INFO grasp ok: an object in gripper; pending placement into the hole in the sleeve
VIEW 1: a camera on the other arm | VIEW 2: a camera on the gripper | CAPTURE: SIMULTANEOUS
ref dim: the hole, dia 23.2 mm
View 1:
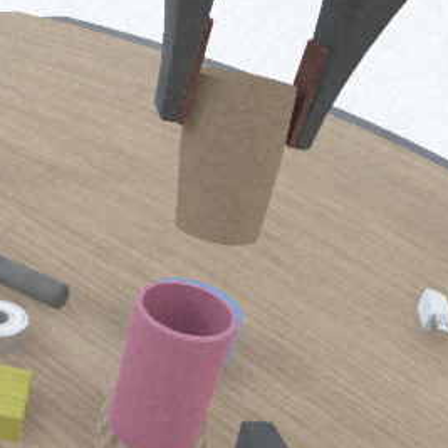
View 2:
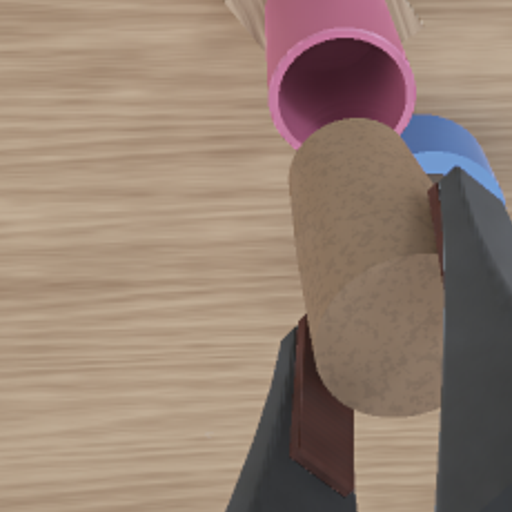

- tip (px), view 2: [350, 173]
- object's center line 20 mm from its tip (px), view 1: [231, 147]
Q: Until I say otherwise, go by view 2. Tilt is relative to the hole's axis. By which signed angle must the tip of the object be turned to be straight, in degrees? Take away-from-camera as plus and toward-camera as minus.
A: +3°
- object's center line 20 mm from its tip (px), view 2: [380, 253]
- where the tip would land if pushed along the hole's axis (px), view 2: [337, 107]
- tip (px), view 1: [216, 229]
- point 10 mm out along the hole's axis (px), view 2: [348, 124]
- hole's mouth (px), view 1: [187, 308]
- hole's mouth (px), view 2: [342, 97]
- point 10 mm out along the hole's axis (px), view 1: [197, 274]
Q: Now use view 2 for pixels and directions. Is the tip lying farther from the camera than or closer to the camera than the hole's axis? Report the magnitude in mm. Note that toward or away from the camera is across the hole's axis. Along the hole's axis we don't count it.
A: 2 mm farther
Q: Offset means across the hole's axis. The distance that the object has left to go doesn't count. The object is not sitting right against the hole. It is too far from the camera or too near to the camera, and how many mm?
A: Too far from the camera, by 2 mm.
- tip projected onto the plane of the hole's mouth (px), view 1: [194, 307]
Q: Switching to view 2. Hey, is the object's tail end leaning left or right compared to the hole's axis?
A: right
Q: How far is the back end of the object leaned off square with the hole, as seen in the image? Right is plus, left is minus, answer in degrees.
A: 6°
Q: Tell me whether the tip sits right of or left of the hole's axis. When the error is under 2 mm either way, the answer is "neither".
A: neither
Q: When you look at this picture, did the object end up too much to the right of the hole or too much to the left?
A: left
